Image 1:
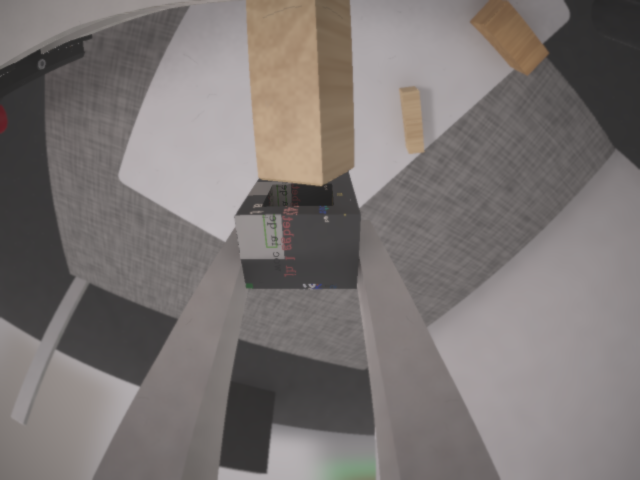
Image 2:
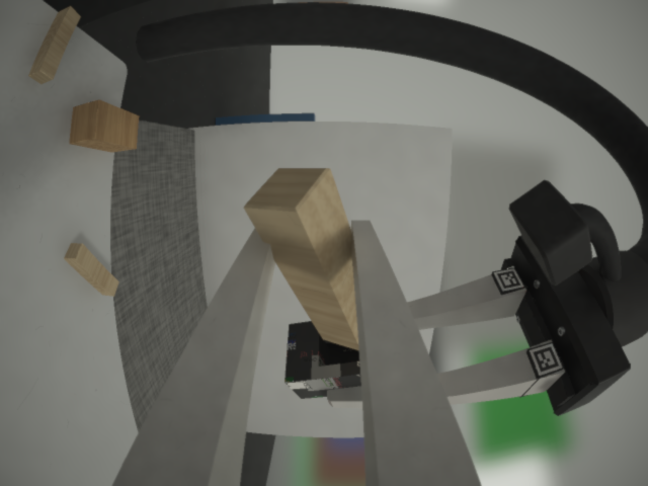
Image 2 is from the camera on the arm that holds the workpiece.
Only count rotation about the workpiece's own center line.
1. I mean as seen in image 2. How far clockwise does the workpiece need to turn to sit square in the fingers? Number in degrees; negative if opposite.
-27
